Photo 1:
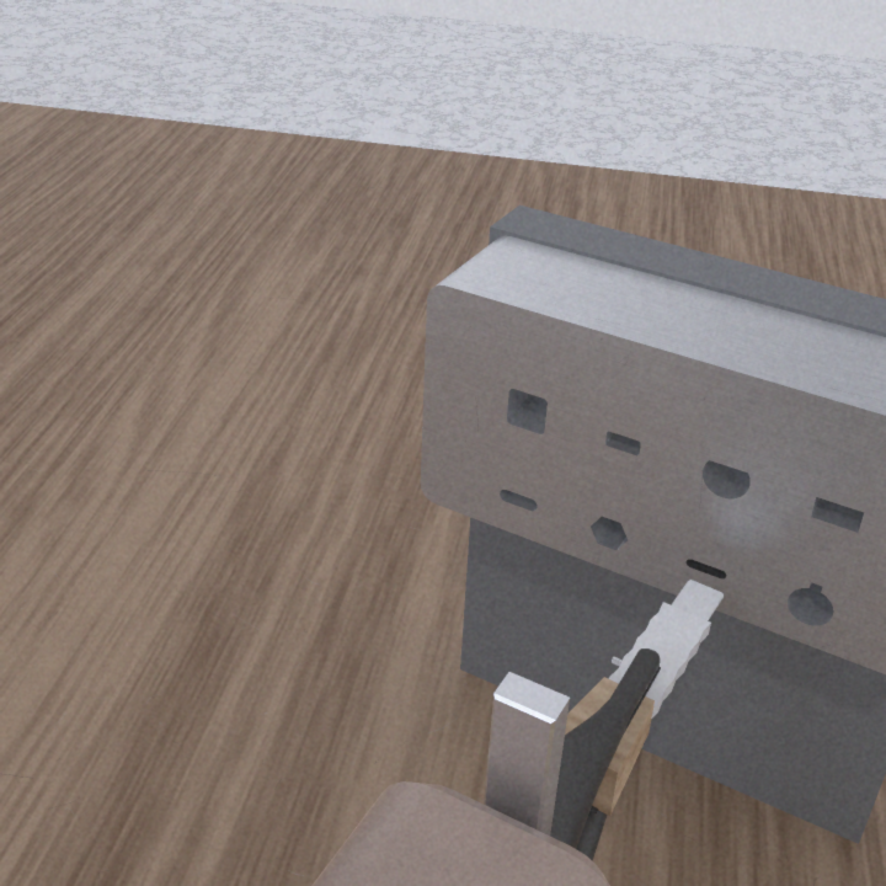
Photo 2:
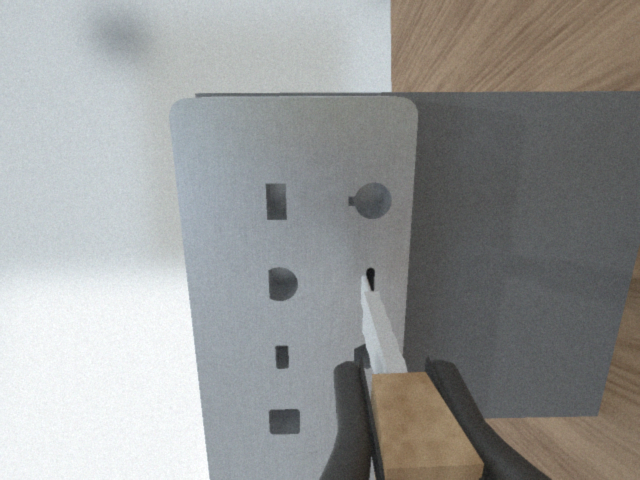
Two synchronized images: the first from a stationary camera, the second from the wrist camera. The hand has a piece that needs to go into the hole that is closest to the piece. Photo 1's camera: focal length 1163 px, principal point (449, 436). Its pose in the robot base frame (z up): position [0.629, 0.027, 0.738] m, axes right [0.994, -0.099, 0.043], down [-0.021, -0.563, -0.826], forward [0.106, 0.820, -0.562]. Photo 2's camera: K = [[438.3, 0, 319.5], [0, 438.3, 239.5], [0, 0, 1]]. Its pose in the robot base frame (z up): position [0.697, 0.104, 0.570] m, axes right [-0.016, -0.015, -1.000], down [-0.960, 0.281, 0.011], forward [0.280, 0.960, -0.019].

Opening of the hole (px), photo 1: (706, 569)
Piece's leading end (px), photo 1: (706, 588)
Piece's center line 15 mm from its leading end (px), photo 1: (680, 625)
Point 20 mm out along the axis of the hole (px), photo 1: (678, 616)
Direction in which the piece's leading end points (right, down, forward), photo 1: [0.54, -0.48, 0.69]
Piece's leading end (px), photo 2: (363, 289)
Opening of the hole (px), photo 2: (370, 283)
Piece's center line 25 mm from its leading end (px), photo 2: (379, 341)
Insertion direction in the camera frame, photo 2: [-0.02, -0.32, 0.95]
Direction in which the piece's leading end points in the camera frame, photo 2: [-0.06, -0.38, 0.92]
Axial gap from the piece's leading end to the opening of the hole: 11 mm
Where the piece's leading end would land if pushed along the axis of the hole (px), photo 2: (359, 273)
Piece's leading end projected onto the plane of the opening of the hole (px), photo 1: (720, 562)
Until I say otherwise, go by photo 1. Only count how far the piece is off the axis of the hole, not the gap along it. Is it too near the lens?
Yes
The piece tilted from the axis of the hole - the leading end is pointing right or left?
Right
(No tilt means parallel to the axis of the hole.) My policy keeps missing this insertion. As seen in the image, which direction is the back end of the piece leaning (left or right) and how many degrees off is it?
Left, 3 degrees
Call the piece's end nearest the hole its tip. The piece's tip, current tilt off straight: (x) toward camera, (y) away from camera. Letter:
x
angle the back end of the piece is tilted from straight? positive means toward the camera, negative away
-3°
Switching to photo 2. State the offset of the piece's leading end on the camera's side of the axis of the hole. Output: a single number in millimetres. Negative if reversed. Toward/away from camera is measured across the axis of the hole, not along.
+4
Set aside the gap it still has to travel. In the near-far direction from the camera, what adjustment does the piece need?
Move it farther from the camera.
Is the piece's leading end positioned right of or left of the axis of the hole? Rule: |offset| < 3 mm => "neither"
neither
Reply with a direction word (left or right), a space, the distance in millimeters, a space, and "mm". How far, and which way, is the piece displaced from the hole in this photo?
left 2 mm
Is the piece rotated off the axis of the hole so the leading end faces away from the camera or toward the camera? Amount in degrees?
4° toward
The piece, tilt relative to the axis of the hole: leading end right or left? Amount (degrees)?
1° left
